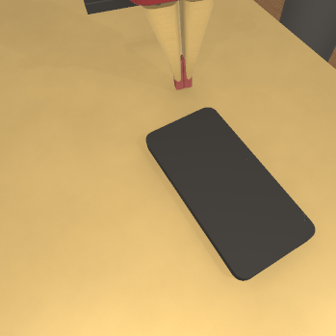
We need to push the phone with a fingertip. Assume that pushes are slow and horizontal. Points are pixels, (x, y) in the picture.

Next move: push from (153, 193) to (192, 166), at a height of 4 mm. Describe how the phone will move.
It slides, and turns clockwise by about 20° (seen from above).
